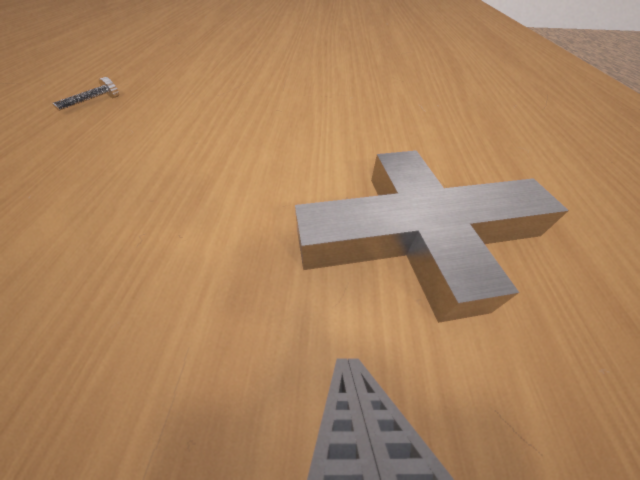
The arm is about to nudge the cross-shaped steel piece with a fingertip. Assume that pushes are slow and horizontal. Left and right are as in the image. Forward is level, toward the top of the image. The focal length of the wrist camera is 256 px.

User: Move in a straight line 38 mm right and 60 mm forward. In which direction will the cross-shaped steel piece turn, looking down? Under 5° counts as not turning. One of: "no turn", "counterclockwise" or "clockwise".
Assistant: no turn

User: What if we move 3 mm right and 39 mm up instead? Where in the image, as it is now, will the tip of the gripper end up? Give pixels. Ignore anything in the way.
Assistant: [382, 315]
